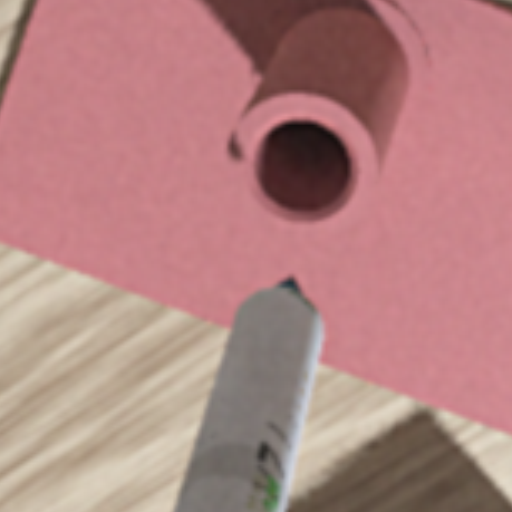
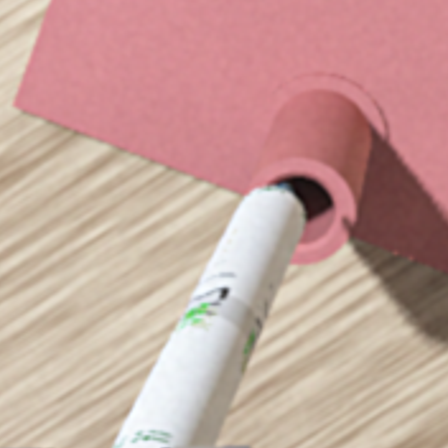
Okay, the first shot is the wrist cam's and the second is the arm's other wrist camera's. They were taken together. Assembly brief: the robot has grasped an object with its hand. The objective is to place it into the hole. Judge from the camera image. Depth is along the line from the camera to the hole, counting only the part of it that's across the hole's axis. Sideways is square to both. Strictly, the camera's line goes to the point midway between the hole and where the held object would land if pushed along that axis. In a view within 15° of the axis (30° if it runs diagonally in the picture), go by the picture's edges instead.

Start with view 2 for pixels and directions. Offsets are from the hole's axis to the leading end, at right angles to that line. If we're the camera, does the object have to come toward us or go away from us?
away from us
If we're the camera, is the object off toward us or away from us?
toward us
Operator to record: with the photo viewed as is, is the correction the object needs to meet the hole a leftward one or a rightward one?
Rightward
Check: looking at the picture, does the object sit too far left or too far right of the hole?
Too far left
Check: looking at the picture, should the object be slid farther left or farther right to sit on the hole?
Farther right
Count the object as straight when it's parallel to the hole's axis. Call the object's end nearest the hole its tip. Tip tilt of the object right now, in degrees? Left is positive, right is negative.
-2°
